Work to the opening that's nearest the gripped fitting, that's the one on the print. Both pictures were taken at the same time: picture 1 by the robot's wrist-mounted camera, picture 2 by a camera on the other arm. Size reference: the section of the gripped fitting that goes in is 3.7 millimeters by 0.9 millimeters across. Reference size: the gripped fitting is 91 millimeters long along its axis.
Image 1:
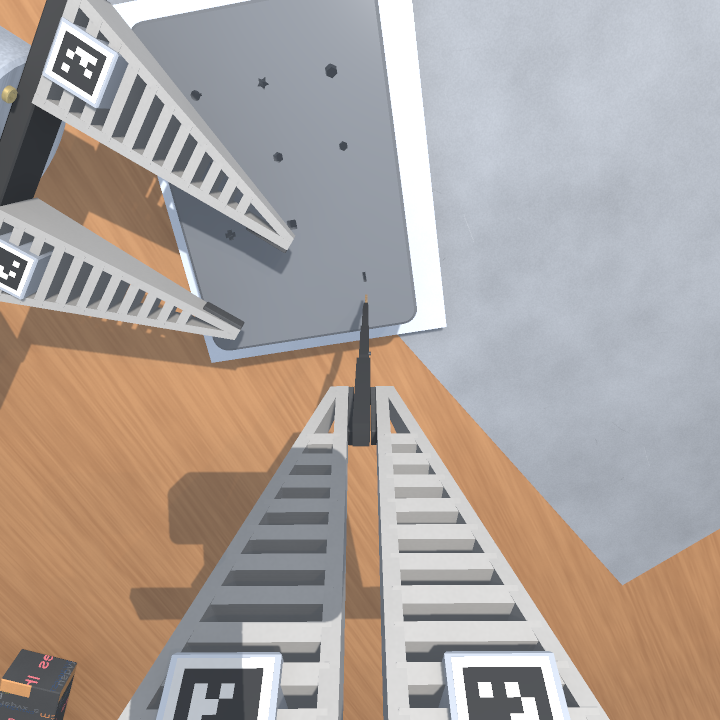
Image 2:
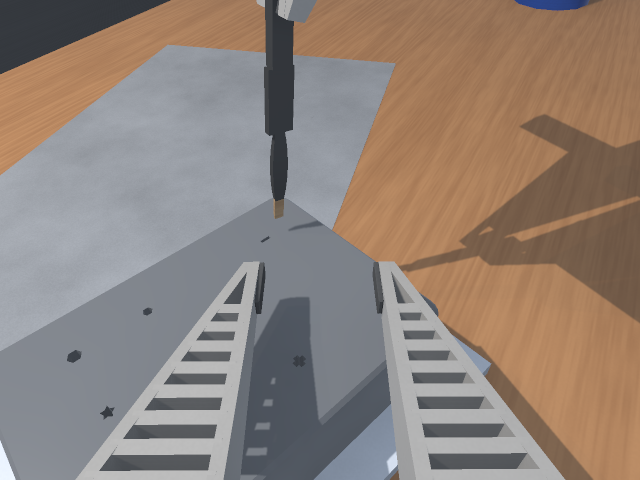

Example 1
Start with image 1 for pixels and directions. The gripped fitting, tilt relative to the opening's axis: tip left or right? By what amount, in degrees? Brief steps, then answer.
Tip at (366, 298)
50 mm back along its center line: (364, 356)
If it were straight, that would be at (367, 341)
The difference has a component of 3.7 px left
At about 3.27 px/mm, that's 3.7 / 3.27 = 1.1 mm
Its rear end leans asin(1.1 / 50) = 1° that way, so its tip points right
Answer: Right, 1°
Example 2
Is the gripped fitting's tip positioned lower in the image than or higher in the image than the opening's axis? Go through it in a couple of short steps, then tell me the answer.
Tip at (366, 298), opening at (364, 277)
Gap along the axis ≈ 7.2 mm
Pushed straight in, it lands at (366, 294)
Its miss has a component of 17.0 px down in the image
Scale that way ≈ 2.44 px/mm
Offset = 17.0 / 2.44 = 7.0 mm
Answer: Lower
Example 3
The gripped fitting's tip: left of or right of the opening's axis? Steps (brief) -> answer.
Tip at (366, 298), opening at (364, 277)
Gap along the axis ≈ 7.2 mm
Pushed straight in, it lands at (366, 294)
Its miss has a component of 1.8 px right
Scale that way ≈ 2.48 px/mm
Offset = 1.8 / 2.48 = 0.7 mm
Answer: Right
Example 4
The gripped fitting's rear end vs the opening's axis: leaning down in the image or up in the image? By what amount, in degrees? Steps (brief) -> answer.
Tip at (366, 298)
50 mm back along its center line: (364, 356)
If it were straight, that would be at (367, 341)
The difference has a component of 15.8 px down in the image
At about 3.07 px/mm, that's 15.8 / 3.07 = 5.1 mm
Its rear end leans asin(5.1 / 50) = 6° that way, so its tip points up in the image
Answer: Down, 6°
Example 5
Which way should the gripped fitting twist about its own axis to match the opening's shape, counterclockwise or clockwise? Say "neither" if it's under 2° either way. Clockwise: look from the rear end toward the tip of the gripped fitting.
Counterclockwise
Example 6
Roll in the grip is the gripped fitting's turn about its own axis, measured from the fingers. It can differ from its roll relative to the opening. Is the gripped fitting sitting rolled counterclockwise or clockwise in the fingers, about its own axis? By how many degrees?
0°
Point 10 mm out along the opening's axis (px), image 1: (364, 282)
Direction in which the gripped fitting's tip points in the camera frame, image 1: [0.02, -0.46, 0.89]
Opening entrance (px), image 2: (265, 239)
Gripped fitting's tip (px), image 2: (278, 217)
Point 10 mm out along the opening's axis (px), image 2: (262, 219)
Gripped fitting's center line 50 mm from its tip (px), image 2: (279, 89)
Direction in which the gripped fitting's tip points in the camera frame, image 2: [-0.06, 0.74, 0.67]
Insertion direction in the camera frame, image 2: [0.04, 0.72, 0.70]
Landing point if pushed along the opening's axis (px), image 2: (280, 230)
